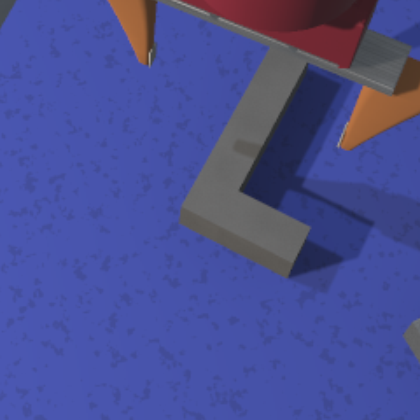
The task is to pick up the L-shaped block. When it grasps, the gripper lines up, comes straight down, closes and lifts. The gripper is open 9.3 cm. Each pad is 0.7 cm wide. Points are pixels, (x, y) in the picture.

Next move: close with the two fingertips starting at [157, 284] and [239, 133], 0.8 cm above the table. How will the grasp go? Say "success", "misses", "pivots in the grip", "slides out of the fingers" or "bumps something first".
bumps something first
